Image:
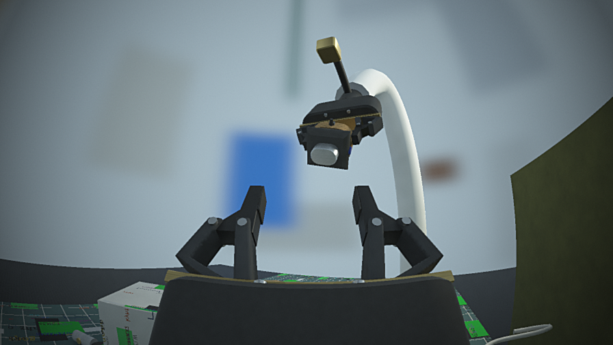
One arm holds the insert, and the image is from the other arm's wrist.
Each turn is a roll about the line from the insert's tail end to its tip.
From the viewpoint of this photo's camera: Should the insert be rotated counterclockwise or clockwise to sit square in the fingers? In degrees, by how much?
counterclockwise, 15°

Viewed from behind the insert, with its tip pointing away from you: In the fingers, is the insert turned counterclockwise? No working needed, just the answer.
yes

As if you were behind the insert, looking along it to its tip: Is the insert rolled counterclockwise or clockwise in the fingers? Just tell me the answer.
counterclockwise

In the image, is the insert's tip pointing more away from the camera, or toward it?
toward
